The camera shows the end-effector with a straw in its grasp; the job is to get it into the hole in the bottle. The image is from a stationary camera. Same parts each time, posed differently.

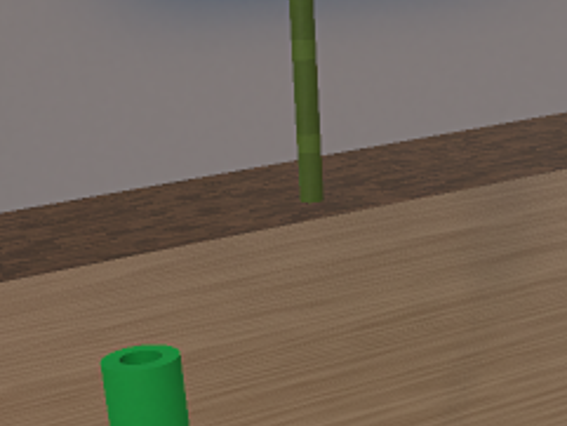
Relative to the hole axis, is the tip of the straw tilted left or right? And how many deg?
Left, 2°
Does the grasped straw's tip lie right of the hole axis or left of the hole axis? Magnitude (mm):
Right, 33.9 mm
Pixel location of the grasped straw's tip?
[312, 200]
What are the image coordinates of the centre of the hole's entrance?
[140, 357]
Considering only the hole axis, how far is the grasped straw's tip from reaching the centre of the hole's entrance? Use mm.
26.9 mm

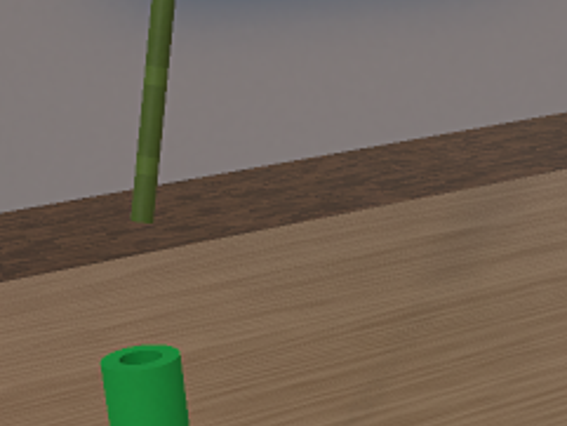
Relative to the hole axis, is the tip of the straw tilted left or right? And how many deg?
Left, 13°
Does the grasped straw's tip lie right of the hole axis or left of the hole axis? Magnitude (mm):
Right, 3.7 mm
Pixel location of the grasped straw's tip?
[142, 221]
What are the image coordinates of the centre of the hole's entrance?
[140, 357]
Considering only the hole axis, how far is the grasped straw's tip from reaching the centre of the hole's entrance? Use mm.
23.9 mm

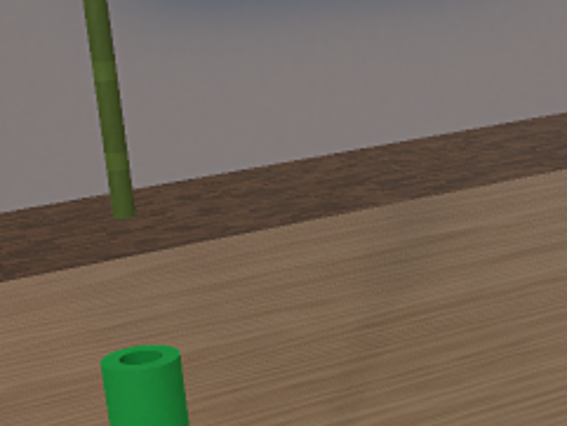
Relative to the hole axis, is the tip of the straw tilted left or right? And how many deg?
0°
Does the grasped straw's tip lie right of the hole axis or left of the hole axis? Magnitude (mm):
Right, 0.7 mm
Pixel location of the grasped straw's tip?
[124, 215]
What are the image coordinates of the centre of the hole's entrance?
[140, 357]
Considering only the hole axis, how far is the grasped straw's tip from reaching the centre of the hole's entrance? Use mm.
25.3 mm

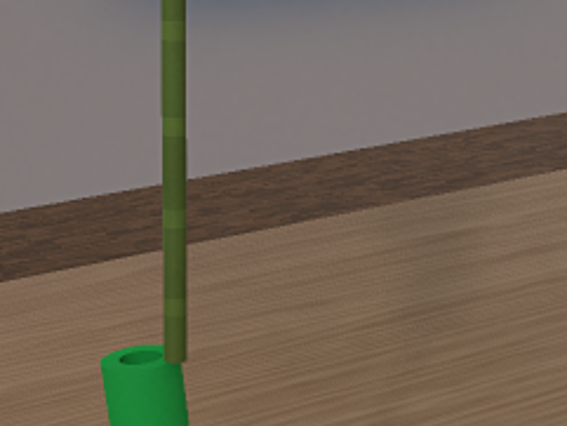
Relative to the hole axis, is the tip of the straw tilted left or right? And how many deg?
Left, 7°
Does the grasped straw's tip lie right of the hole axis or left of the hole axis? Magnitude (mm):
Right, 6.3 mm
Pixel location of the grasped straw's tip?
[175, 359]
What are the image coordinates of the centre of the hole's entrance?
[140, 357]
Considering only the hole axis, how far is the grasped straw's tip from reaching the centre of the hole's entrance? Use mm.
0.4 mm

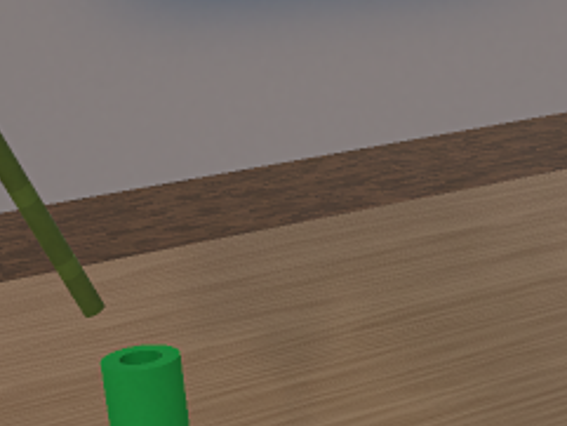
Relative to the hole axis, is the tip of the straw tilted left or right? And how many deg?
Right, 19°
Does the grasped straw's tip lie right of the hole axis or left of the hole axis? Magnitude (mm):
Left, 7.0 mm
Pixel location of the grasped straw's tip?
[94, 309]
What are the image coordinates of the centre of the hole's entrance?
[140, 357]
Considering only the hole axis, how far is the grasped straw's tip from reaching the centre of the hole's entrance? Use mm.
10.8 mm

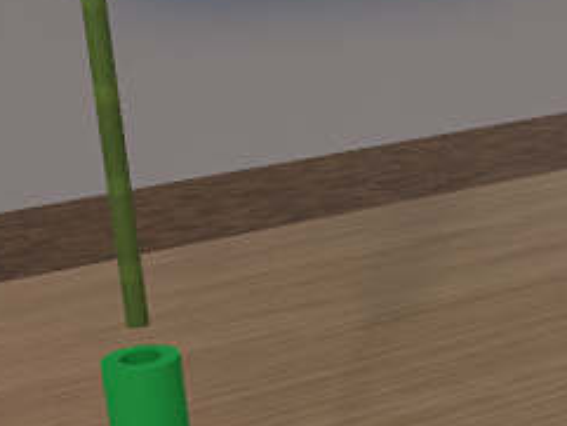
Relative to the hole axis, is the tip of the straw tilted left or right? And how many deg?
0°
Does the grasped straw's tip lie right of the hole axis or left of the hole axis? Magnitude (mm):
Right, 0.4 mm
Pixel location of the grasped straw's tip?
[138, 324]
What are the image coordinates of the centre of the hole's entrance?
[140, 357]
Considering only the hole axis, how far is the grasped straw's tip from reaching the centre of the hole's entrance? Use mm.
6.2 mm
